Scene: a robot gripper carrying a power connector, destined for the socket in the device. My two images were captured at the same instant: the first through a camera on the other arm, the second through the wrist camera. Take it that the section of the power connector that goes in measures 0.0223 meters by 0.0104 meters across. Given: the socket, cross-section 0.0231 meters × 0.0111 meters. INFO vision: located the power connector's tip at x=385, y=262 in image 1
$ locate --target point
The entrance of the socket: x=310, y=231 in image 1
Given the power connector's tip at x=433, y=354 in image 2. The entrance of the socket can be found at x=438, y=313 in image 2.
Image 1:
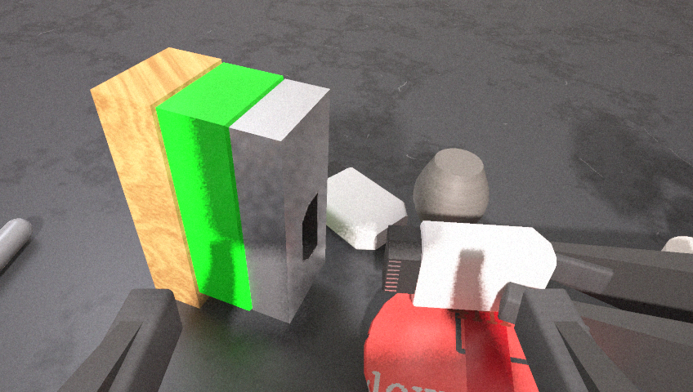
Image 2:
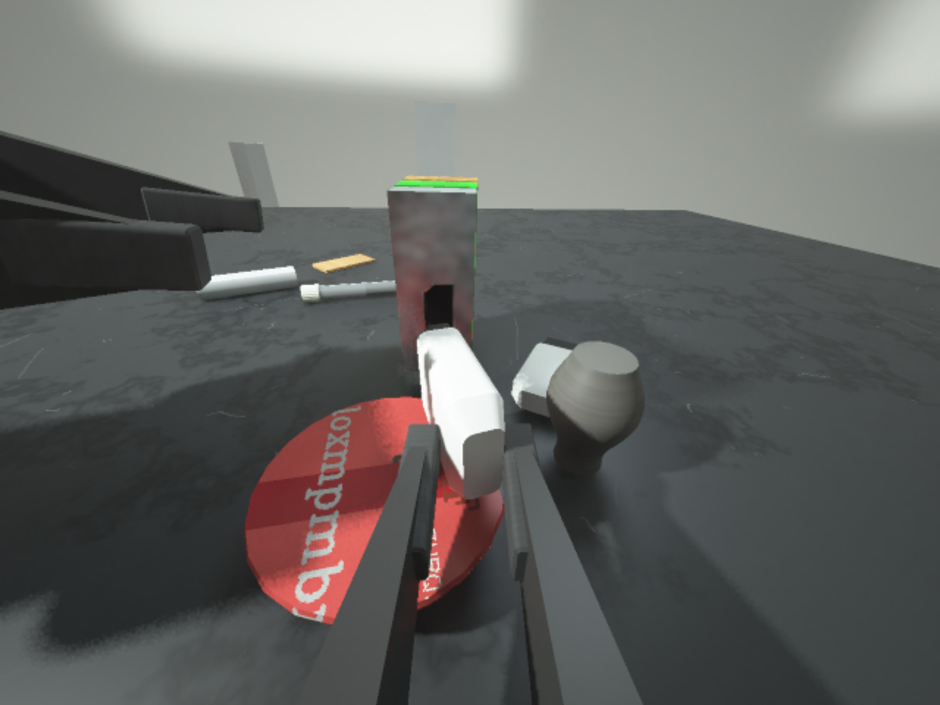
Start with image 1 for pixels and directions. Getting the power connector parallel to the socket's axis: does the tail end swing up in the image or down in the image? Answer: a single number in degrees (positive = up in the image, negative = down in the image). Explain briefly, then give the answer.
Tip at x=385, y=262
30 mm back along its center line: x=483, y=268
If it were straight, that would be at x=483, y=293
The difference has a component of 24.2 px up in the image
At about 3.38 px/mm, that's 24.2 / 3.38 = 7.2 mm
Its tail end leans asin(7.2 / 30) = 14° that way, so its tip points down in the image
Final answer: -14
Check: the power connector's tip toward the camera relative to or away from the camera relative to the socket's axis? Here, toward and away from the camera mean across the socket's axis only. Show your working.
Image 1: tip at x=385, y=262, socket at x=310, y=231
Image 2: tip at x=433, y=354, socket at x=438, y=313
Let g be the gap along the axis, d the offset away from image 1's camera, and s the offset downward in image 1
s ≈ 2.3 mm
In image 1 it looks 24.8 mm out along the axis: 0.95 g + 0.3 d = 24.8
In image 2 it looks 1.0 mm across the axis (right is positive): 0.81 d - 0.59 s = 1.0
Solving: g = 25.2 mm, d = 2.9 mm
Final answer: away
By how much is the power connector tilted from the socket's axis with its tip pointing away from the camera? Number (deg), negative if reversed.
-12
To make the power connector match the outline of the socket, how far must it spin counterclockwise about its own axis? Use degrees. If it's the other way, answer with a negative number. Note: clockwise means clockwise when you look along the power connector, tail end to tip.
-2
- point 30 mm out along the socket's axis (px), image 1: x=401, y=259
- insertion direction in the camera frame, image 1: [-0.93, -0.26, 0.25]
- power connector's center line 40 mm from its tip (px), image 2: x=471, y=439
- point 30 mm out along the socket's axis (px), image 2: x=430, y=353
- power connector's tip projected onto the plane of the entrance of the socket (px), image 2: x=439, y=321
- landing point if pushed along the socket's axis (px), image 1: x=310, y=238
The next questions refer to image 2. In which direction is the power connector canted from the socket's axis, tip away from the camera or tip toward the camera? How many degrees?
away, 4°
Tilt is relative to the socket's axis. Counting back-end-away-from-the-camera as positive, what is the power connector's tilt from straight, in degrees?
-4 degrees
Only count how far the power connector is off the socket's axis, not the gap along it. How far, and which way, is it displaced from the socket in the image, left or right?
1.0 mm right
